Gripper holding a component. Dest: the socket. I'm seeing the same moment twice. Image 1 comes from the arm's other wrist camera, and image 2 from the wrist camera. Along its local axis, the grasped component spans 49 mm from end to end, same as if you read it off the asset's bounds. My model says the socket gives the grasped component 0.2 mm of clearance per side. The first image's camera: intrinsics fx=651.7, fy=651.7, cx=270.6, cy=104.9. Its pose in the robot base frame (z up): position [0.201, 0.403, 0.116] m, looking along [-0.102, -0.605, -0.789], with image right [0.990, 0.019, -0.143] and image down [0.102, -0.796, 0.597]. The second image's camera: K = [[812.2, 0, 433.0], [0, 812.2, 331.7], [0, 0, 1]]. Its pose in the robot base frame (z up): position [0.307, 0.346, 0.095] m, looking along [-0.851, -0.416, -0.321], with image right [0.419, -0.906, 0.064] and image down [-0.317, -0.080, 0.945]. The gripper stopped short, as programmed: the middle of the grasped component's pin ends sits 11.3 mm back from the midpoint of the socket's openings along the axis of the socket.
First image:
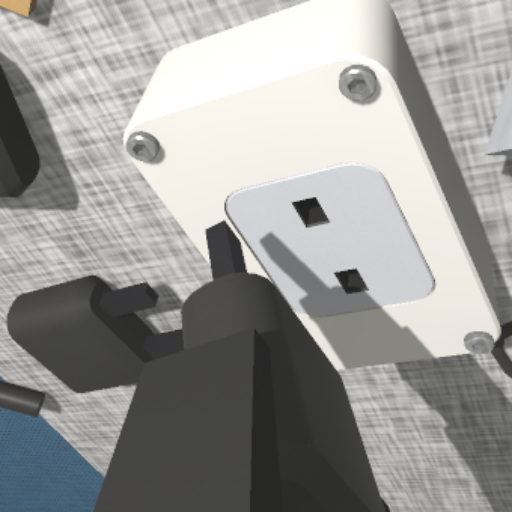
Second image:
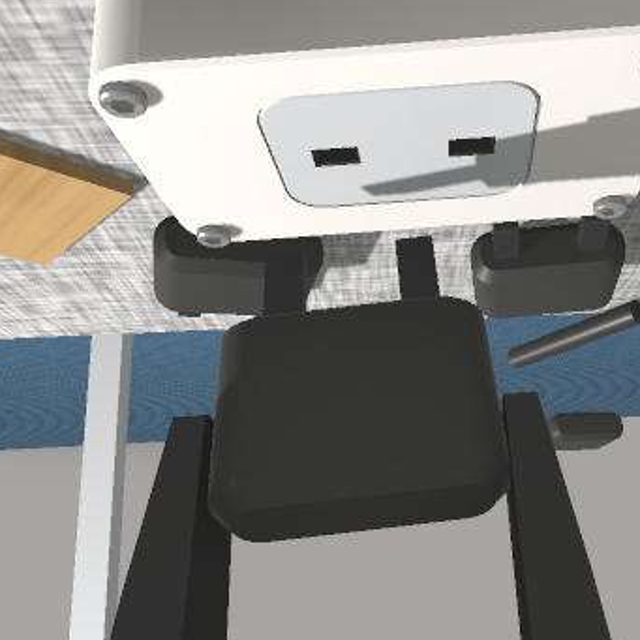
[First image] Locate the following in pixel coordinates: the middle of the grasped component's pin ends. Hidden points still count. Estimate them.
(249, 269)
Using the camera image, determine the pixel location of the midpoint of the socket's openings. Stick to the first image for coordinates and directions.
(332, 248)
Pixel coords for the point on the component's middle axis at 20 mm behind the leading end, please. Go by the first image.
(268, 355)
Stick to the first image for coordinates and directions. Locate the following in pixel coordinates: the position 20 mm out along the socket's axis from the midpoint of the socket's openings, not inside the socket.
(324, 332)
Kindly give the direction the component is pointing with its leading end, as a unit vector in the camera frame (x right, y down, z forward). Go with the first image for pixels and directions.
[-0.19, -0.51, 0.84]
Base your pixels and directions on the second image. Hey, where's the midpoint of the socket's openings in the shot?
(403, 152)
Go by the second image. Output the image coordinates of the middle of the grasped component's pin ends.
(350, 250)
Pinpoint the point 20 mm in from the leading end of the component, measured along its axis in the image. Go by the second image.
(354, 342)
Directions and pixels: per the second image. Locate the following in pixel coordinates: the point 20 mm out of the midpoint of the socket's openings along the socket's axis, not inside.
(410, 265)
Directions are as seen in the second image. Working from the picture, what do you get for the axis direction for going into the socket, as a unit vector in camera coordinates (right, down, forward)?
[-0.06, -0.94, 0.32]
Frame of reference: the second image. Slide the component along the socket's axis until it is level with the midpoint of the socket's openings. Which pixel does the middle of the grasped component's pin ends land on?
(348, 192)
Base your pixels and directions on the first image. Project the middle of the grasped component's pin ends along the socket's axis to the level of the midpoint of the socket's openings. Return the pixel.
(258, 226)
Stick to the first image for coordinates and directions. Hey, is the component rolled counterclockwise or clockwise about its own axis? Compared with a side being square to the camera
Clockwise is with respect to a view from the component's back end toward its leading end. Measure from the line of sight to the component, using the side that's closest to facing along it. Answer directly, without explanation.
counterclockwise
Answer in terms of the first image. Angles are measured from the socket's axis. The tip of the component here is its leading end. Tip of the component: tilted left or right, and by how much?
Left by 18.6°
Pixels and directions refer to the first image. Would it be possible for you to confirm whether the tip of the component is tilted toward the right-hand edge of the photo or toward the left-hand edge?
It is tilted toward the left-hand edge.
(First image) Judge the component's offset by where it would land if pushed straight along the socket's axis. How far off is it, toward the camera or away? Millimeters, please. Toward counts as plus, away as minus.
+3.2 mm
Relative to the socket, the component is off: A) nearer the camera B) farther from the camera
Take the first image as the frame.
A
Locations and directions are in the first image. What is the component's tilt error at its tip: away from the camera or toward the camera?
The tip is off by 7.8° away from the camera.
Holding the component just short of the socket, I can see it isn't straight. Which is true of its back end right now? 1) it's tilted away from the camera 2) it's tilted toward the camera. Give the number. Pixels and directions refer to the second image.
2
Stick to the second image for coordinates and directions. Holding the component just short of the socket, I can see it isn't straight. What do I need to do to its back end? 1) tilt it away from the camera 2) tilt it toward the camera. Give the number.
1
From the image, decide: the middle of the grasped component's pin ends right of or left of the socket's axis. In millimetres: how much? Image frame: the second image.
left, 9.7 mm
